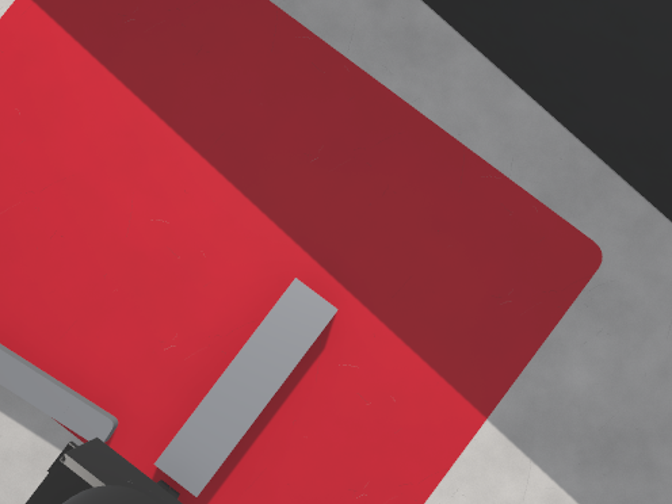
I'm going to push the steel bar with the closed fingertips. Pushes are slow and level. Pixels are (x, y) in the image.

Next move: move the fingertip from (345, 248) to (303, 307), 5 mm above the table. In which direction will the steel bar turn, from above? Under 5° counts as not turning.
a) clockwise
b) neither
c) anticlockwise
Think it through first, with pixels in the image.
In the image, it goes mostly down.
The center of mass is at (247, 385).
The push's line passes through the center of mass.
Pushing down, through the center of mass, slides it with almost no turn.
Answer: b
